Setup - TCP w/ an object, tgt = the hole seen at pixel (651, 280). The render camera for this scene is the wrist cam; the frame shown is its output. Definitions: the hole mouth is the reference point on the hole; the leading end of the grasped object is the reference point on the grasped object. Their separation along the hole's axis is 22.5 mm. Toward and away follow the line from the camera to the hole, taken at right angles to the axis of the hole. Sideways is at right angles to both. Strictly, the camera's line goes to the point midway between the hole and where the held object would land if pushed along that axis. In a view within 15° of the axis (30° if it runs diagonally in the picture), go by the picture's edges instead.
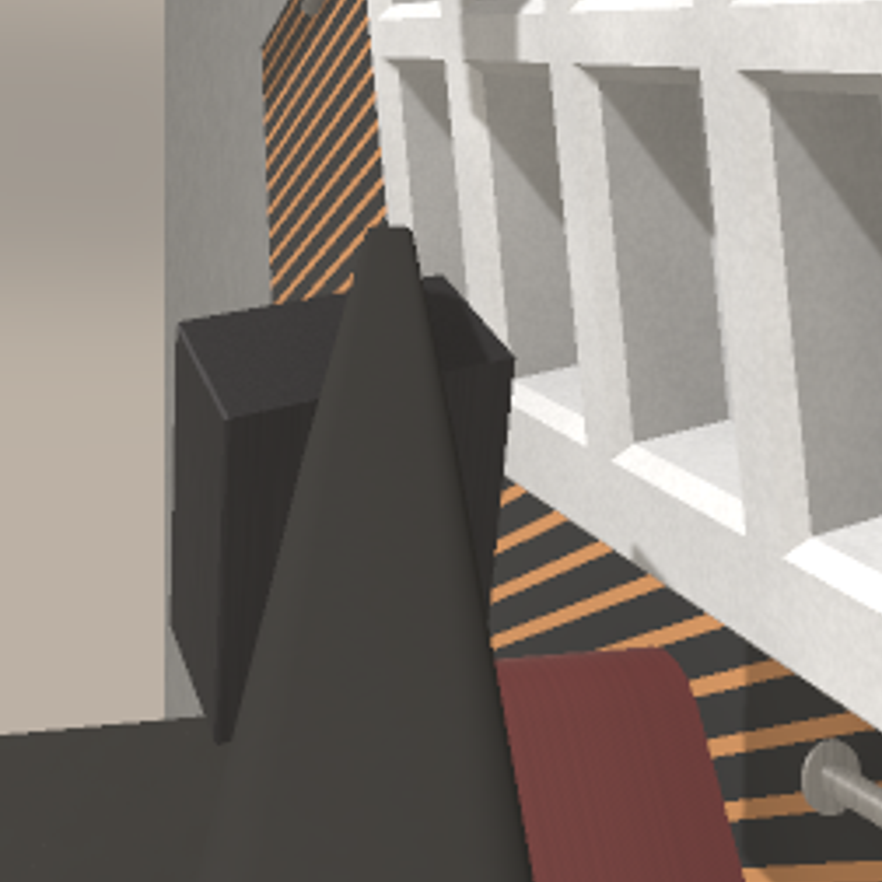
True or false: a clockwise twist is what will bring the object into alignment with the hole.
False
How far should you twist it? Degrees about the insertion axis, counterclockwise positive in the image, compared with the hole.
+21
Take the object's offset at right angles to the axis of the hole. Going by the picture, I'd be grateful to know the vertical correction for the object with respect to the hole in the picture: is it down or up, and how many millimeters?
Up, 13.3 mm
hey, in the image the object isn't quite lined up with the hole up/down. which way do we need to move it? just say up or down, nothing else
up
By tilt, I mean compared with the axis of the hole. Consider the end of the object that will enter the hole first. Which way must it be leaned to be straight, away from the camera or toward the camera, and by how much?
Toward the camera, 3°
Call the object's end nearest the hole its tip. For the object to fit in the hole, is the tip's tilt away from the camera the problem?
Yes
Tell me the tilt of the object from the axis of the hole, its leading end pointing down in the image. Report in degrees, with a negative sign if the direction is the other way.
0
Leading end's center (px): (465, 464)
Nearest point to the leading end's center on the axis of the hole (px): (451, 320)
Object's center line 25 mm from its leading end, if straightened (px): (210, 526)
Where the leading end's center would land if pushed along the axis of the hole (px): (664, 415)
